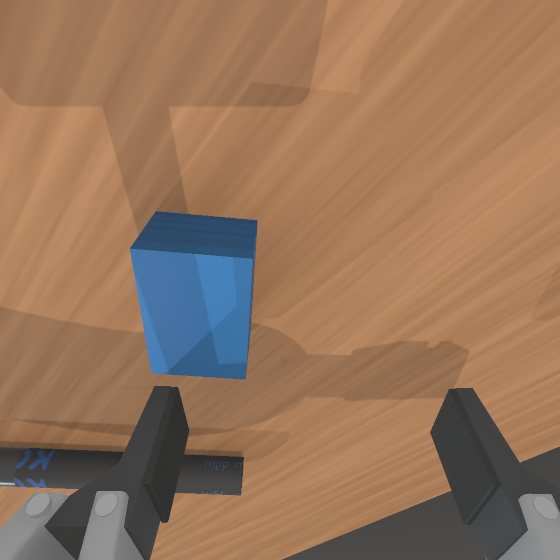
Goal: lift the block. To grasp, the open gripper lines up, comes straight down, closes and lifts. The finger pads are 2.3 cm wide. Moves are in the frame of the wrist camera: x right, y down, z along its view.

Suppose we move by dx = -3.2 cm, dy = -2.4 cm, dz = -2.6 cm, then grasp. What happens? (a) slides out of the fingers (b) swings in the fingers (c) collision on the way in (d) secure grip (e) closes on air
e

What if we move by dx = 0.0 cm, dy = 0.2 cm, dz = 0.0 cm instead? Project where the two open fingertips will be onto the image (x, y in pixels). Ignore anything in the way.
[184, 414] and [438, 416]

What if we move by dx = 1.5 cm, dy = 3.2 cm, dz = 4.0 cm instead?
[243, 448] and [431, 449]

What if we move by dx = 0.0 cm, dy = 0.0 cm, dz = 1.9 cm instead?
[198, 390] and [415, 391]
